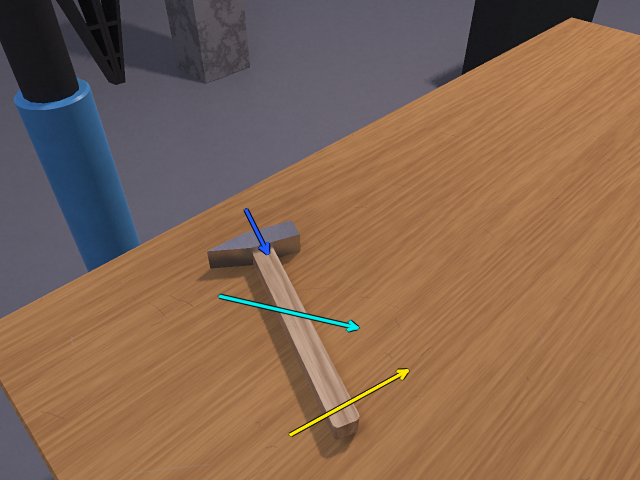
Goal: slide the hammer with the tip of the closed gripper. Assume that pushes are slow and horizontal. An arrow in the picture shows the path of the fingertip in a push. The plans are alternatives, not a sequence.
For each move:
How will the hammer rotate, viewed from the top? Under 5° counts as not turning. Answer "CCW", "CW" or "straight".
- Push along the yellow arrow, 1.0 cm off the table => CCW
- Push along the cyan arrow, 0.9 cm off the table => CCW
